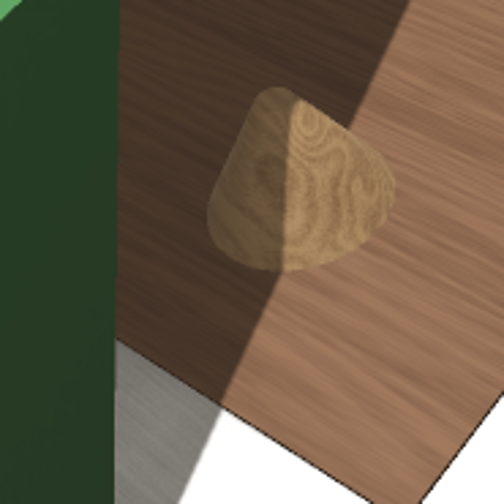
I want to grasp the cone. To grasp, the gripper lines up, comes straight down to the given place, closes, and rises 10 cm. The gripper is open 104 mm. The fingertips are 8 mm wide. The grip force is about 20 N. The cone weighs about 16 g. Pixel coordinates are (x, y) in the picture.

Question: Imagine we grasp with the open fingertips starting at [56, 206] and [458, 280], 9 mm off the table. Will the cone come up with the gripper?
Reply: No
